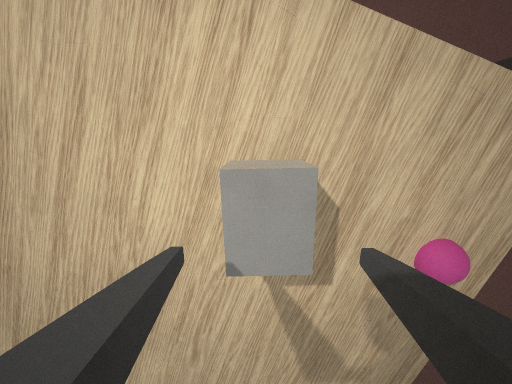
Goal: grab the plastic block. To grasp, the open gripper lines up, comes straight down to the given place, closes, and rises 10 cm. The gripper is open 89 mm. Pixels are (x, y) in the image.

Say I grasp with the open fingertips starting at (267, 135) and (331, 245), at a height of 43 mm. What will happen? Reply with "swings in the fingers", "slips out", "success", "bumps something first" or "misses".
slips out
